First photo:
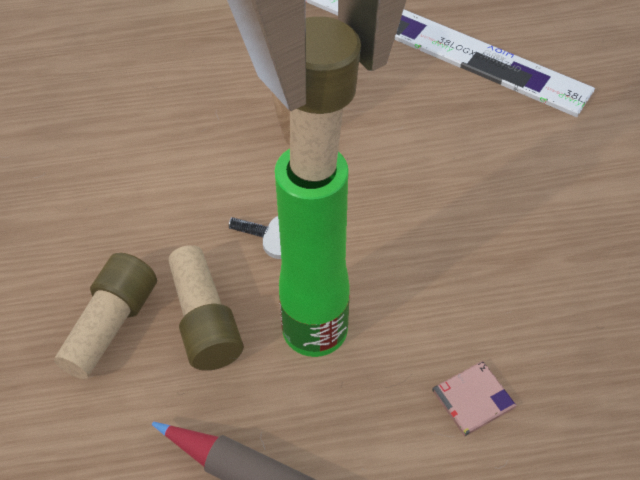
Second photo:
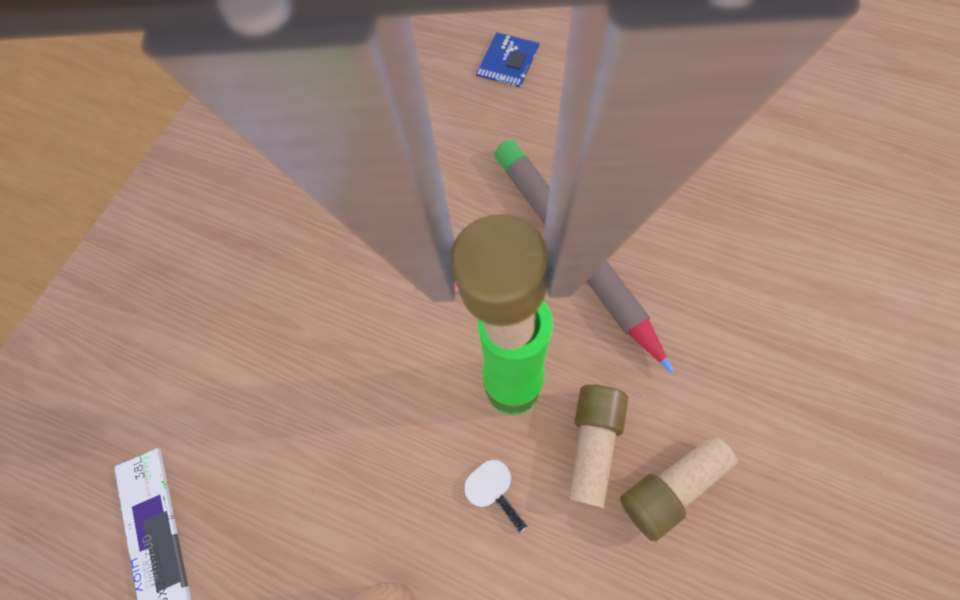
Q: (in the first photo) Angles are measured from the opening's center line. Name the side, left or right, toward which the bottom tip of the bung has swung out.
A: left
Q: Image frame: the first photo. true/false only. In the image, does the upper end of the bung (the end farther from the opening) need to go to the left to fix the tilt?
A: true
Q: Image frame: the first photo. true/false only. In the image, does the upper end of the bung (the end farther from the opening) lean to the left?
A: false
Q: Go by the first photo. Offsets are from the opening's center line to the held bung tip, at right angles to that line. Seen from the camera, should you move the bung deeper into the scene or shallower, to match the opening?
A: Shallower
